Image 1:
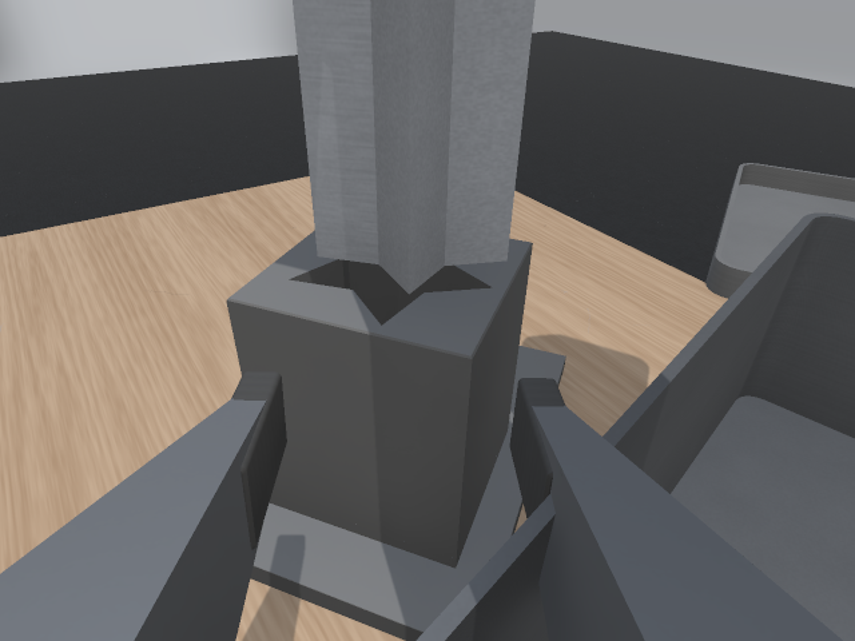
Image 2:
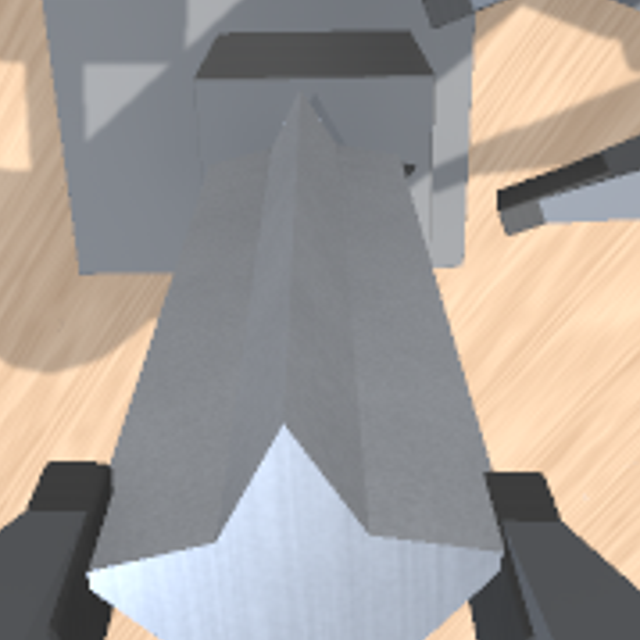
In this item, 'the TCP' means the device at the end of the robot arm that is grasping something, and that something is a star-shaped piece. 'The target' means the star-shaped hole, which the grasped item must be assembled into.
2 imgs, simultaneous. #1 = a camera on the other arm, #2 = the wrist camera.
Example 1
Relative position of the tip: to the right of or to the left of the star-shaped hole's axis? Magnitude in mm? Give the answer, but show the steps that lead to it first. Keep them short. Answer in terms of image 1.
Tip at x=413, y=244, star-shaped hole at x=393, y=267
Gap along the axis ≈ 5.7 mm
Pushed straight in, it lands at x=413, y=266
Its miss has a component of 20.0 px to the right
Scale that way ≈ 4.19 px/mm
Offset = 20.0 / 4.19 = 4.8 mm
Answer: 4.8 mm right
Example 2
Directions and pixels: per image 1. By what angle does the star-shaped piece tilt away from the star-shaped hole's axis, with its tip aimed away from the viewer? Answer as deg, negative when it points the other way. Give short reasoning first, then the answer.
Tip at x=413, y=244
30 mm back along its center line: x=413, y=112
If it were straight, that would be at x=413, y=112
The difference has a component of 0.0 px away from the viewer
At about 1.29 px/mm, that's 0.0 / 1.29 = 0.0 mm
Its rear end leans asin(0.0 / 30) = 0° that way
Answer: 0
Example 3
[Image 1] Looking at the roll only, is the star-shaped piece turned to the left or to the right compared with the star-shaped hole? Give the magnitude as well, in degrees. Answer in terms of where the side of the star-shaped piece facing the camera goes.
2 deg right
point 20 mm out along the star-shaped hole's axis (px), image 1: x=391, y=186
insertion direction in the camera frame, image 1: [-0.01, 0.82, 0.57]
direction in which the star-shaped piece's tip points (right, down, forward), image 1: [-0.01, 0.82, 0.57]
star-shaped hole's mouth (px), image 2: x=317, y=200
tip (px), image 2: x=306, y=189
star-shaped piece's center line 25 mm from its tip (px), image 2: x=305, y=225
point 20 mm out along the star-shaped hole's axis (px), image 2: x=317, y=227
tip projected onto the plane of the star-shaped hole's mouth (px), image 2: x=306, y=182
